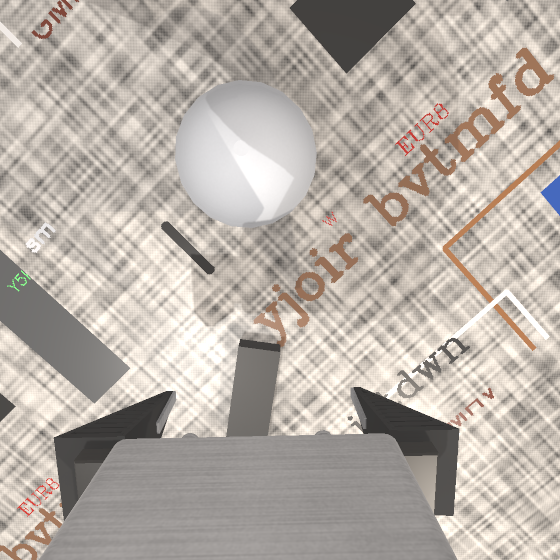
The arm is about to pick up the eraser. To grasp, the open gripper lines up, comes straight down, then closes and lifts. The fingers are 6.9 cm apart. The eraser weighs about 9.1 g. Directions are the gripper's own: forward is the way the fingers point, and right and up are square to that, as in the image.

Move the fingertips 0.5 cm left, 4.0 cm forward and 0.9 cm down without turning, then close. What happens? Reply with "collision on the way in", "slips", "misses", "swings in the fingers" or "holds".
holds

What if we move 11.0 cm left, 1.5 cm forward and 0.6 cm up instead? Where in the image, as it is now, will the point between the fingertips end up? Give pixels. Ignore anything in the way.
[4, 369]

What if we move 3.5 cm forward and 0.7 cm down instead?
[265, 374]

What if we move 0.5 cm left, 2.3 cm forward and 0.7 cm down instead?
[253, 386]

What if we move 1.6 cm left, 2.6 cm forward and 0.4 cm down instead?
[230, 377]
